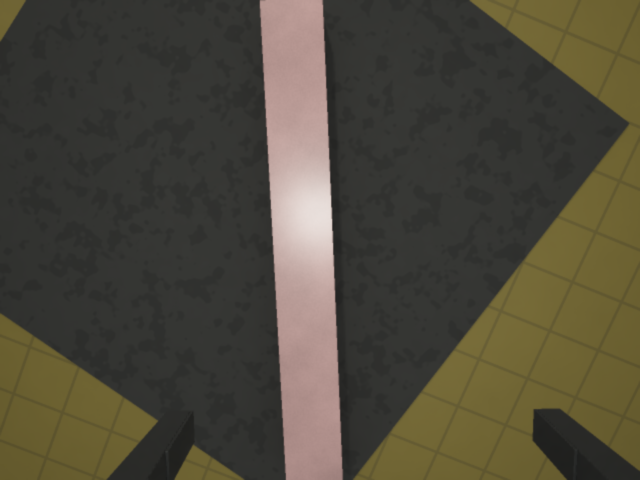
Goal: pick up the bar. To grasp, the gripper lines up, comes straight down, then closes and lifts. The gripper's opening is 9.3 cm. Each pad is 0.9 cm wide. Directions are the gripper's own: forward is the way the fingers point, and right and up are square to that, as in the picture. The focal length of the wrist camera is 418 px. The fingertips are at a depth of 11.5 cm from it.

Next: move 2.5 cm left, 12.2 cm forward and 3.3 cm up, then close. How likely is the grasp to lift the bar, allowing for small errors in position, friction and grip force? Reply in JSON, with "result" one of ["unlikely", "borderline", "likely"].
{"result": "unlikely"}
